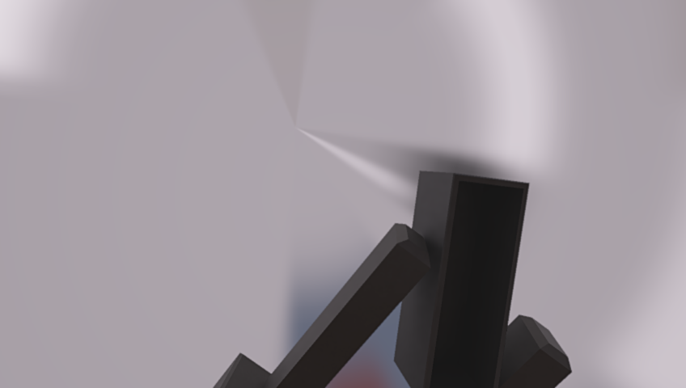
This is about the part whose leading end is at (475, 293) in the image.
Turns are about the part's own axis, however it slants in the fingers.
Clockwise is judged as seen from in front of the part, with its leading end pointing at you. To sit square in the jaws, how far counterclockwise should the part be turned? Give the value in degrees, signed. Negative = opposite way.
-30
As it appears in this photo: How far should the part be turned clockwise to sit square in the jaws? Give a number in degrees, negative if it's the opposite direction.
30
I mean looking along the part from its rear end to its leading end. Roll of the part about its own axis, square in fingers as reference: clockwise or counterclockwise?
clockwise
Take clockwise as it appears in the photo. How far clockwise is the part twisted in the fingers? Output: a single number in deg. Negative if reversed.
-30
